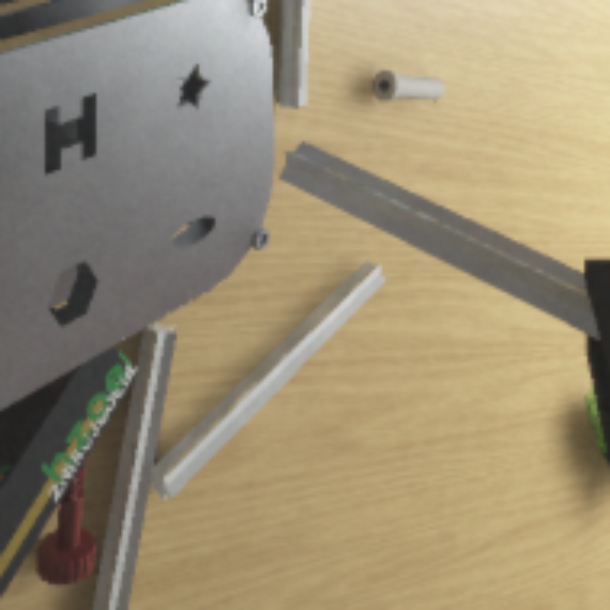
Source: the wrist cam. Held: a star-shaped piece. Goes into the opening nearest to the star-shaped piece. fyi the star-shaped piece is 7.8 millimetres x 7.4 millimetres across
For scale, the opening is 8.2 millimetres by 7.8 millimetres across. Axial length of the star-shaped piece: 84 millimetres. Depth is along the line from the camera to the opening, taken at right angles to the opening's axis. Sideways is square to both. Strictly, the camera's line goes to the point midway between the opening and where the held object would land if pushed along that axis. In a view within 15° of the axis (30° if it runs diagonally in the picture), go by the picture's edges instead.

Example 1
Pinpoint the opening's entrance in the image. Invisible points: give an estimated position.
(192, 88)
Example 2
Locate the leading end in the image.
(293, 163)
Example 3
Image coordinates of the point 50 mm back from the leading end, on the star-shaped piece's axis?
(531, 279)
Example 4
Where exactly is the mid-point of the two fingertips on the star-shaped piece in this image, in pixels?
(601, 299)
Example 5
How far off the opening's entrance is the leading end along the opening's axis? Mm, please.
27 mm
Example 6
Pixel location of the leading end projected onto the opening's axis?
(294, 116)
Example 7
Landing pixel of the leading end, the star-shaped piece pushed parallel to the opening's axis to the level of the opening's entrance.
(190, 131)
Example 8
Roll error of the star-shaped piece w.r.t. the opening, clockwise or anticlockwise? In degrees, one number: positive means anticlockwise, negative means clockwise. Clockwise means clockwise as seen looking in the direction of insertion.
-14
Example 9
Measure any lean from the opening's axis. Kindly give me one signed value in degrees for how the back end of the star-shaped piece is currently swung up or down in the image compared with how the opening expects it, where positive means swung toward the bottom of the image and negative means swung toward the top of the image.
+7°
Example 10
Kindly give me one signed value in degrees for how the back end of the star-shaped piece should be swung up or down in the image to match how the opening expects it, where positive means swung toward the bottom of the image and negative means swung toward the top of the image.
-7°
